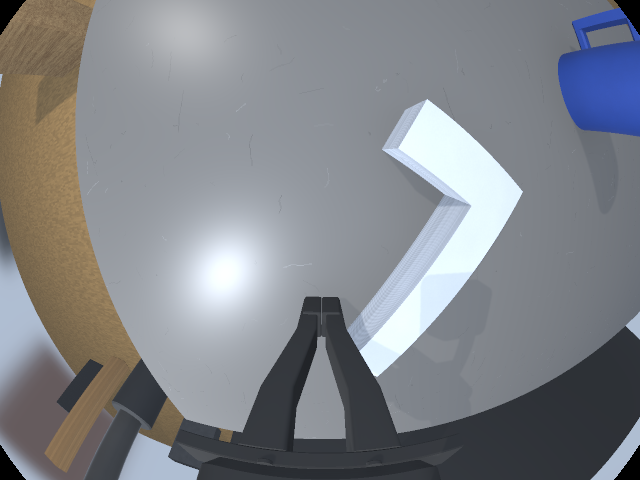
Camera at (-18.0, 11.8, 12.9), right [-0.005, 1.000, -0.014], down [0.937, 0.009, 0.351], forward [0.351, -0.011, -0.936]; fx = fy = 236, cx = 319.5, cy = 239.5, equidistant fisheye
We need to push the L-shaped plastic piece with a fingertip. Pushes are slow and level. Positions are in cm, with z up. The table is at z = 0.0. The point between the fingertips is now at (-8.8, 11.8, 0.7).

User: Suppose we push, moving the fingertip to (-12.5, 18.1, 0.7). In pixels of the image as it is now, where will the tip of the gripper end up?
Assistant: (426, 256)

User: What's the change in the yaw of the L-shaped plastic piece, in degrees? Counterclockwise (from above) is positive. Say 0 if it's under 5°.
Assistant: 21
